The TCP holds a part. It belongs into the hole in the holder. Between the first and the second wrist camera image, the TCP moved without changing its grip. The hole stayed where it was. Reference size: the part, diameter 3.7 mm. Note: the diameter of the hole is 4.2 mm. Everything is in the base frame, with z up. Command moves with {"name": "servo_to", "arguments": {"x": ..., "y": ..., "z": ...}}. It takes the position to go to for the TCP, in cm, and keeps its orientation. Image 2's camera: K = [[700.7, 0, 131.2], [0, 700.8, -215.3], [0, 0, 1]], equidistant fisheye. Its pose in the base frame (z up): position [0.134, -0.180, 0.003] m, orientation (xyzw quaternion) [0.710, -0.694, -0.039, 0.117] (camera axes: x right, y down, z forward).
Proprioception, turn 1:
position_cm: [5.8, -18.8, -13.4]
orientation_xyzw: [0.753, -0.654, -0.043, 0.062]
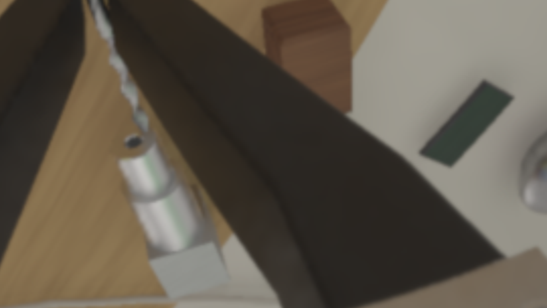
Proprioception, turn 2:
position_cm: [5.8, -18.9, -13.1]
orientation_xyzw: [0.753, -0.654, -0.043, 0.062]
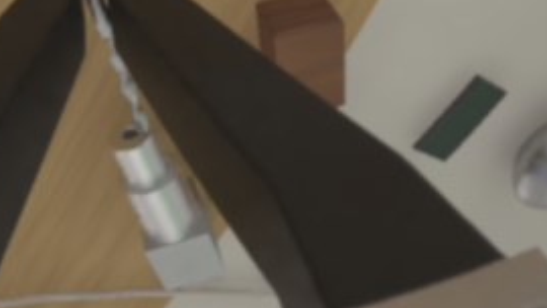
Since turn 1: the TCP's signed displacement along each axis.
[0.0, -0.1, 0.3]
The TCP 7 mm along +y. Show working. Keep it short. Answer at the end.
Now at [5.8, -18.9, -13.1]
Move by [0.0, 0.7, 0.0]
x: 5.8 + 0.0 = 5.8
y: -18.9 + 0.7 = -18.2
z: -13.1 + 0.0 = -13.1
Answer: {"name": "servo_to", "arguments": {"x": 5.8, "y": -18.2, "z": -13.1}}
